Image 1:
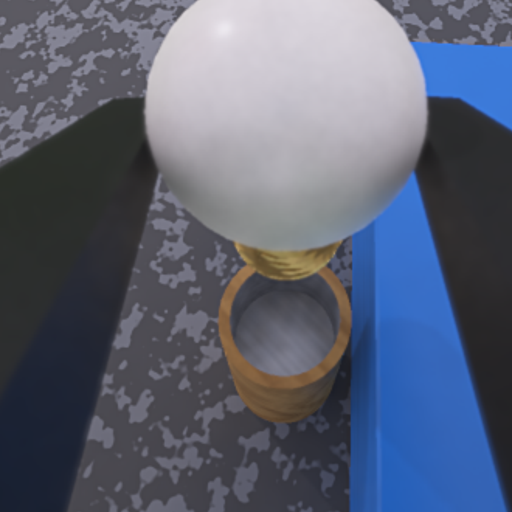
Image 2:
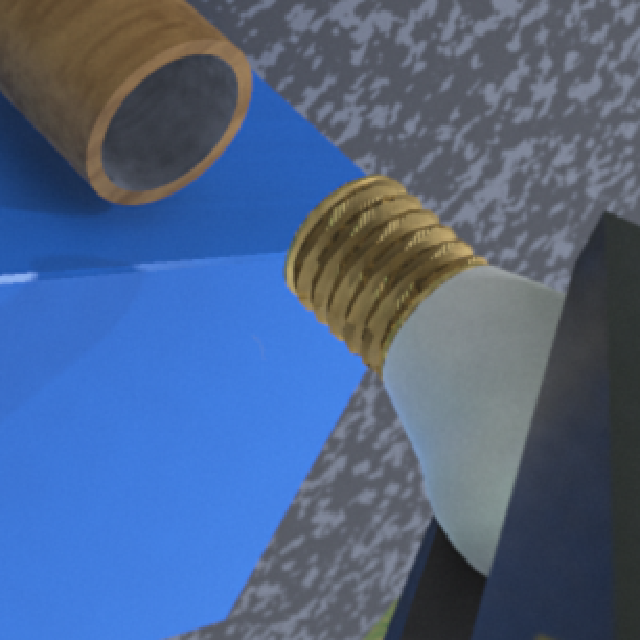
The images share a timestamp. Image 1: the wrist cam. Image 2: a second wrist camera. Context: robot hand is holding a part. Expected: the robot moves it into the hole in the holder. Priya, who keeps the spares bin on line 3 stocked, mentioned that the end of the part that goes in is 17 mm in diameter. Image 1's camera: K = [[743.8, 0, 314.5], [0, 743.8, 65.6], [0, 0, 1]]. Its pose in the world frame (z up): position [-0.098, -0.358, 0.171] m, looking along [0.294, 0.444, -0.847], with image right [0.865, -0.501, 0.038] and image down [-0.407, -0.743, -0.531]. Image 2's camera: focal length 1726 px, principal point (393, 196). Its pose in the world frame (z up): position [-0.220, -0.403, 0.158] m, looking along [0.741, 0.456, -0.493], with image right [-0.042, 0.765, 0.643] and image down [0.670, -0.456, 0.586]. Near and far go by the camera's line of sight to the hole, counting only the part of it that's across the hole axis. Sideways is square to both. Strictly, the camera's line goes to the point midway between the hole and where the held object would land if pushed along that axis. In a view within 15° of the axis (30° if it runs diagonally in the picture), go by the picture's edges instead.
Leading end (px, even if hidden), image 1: (287, 226)
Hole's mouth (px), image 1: (285, 317)
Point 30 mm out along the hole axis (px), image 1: (286, 261)
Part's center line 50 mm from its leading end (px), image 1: (287, 32)
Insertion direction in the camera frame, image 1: [-0.04, 0.53, 0.85]
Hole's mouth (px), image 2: (171, 123)
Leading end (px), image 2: (340, 233)
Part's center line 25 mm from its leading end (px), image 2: (497, 379)
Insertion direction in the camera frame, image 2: [-0.64, -0.59, 0.49]
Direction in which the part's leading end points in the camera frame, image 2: [-0.65, -0.58, 0.49]
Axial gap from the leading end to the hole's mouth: 21 mm
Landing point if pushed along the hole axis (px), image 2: (223, 122)
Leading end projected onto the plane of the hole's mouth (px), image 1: (286, 269)
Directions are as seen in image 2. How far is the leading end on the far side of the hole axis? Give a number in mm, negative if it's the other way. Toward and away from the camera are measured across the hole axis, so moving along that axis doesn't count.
+7
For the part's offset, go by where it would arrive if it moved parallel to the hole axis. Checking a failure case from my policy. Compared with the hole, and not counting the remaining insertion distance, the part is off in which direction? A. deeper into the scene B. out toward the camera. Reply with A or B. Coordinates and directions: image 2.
A
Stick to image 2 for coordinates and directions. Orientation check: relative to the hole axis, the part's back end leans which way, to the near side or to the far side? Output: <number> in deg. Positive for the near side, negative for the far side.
0
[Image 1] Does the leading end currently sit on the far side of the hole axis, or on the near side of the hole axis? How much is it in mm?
Far side, 8 mm
